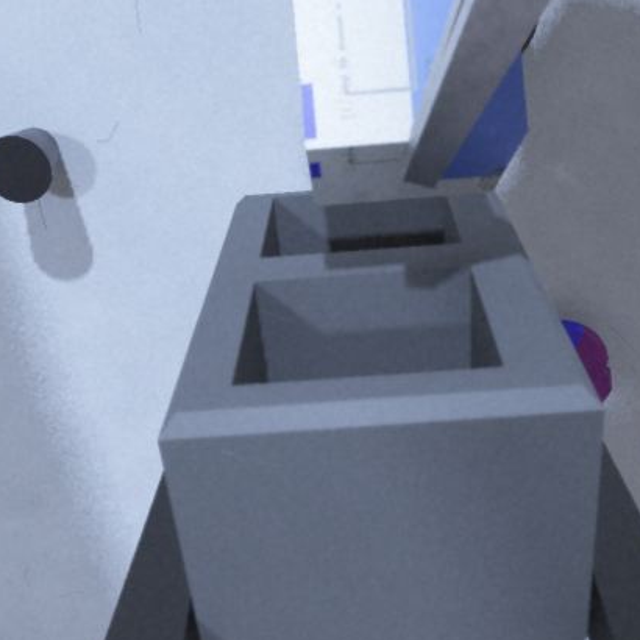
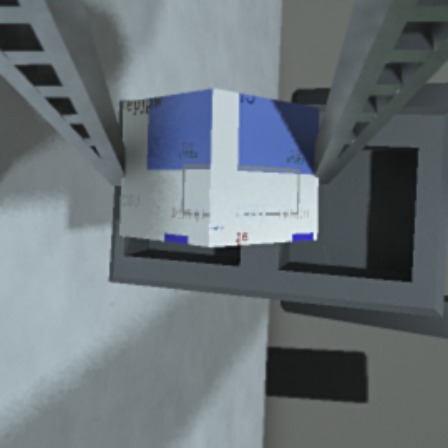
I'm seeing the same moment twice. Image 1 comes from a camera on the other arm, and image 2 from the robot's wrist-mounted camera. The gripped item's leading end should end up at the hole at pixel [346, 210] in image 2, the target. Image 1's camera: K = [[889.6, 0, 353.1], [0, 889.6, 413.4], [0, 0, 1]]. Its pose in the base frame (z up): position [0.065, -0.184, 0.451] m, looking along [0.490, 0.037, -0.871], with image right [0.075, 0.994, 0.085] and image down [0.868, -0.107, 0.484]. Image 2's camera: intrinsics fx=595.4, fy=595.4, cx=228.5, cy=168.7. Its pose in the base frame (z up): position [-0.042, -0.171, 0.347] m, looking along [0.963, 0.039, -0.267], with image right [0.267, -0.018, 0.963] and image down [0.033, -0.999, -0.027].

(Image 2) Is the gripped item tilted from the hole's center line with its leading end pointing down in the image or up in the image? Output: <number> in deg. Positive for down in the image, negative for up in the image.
1
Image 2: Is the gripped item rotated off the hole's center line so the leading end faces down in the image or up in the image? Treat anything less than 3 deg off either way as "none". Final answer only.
none
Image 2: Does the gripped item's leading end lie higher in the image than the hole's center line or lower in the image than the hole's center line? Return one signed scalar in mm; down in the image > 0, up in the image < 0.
-9.3
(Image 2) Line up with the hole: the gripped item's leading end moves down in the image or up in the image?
down
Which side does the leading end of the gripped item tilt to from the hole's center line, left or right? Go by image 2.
right
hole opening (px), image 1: (364, 319)
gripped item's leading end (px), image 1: (409, 172)
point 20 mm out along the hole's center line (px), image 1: (353, 178)
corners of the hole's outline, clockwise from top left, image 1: (254, 281), (470, 266), (504, 366), (231, 386)
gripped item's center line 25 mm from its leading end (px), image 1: (395, 7)
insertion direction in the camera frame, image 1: [0.07, 0.86, 0.51]
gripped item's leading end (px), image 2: (269, 173)
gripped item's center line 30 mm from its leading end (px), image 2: (172, 168)
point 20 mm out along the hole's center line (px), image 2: (341, 213)
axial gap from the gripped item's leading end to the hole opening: 15.1 mm
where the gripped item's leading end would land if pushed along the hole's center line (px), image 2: (279, 175)
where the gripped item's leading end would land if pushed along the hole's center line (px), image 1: (413, 267)
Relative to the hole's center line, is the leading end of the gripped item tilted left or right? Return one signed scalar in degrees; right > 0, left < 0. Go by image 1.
2
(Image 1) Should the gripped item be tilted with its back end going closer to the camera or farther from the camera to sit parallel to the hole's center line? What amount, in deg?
closer, 32 deg
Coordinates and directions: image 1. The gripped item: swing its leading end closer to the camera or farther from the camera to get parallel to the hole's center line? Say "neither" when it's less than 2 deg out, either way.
farther
